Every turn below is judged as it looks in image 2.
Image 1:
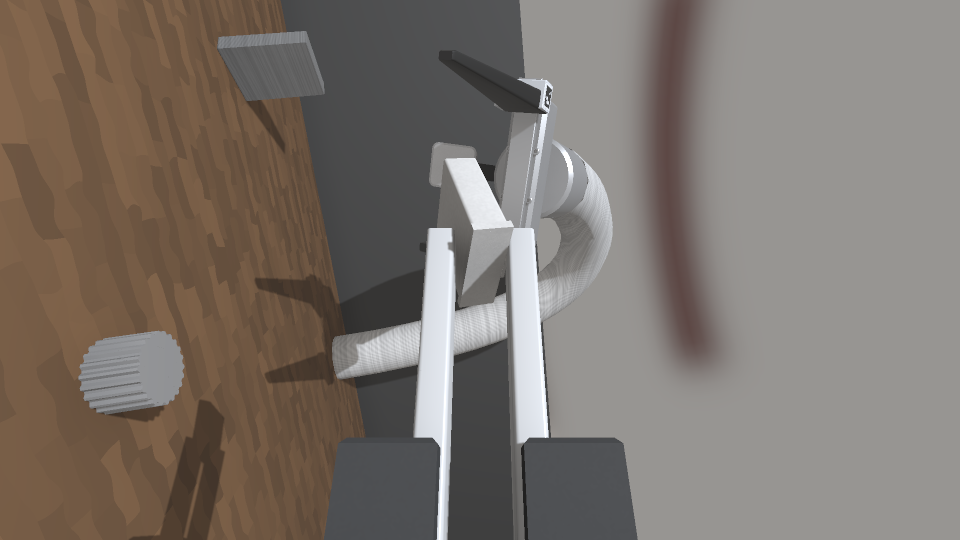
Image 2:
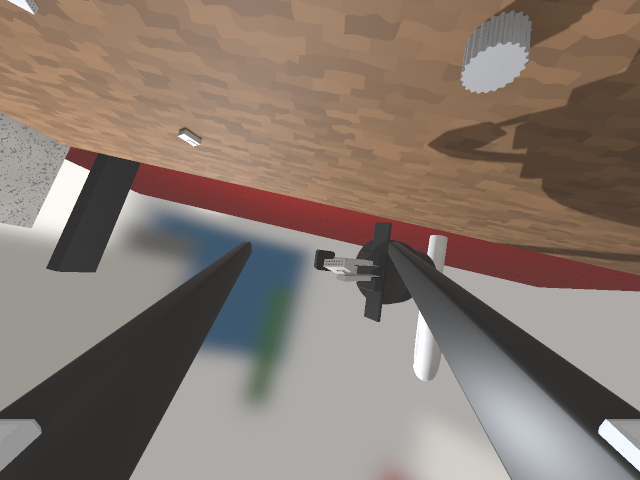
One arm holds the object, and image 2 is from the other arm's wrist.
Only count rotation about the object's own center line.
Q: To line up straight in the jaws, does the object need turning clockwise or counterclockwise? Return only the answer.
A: clockwise
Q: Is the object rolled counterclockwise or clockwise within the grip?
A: counterclockwise
